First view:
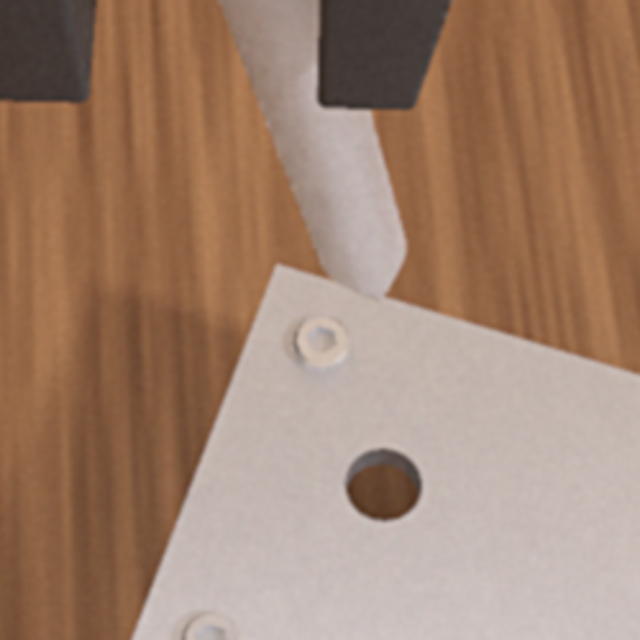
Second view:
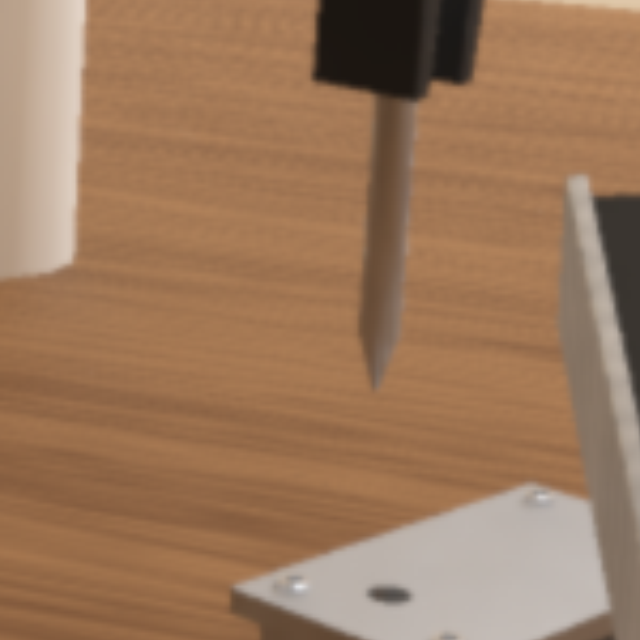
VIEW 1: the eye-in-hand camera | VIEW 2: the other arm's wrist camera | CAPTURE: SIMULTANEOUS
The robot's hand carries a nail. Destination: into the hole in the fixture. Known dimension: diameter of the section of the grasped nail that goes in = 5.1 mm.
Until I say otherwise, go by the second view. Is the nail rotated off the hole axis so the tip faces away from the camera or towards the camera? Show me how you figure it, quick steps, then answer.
If it were straight, the nail would be seen about 73° from end-on
It's seen about 63° from end-on
Its upper end leans 73 - 63 = 10° towards the camera, so its tip points away from the camera
Answer: Away
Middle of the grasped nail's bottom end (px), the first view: x=377, y=295
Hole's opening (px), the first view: x=383, y=484
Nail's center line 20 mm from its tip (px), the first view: x=332, y=160
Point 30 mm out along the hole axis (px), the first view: x=404, y=313
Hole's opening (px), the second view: x=389, y=594
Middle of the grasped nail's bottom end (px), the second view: x=375, y=389
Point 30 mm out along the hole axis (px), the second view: x=404, y=359
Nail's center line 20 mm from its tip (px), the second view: x=385, y=238
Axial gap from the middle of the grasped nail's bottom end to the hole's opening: 26.1 mm
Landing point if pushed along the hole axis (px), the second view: x=363, y=593
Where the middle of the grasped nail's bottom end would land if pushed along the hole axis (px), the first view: x=363, y=446
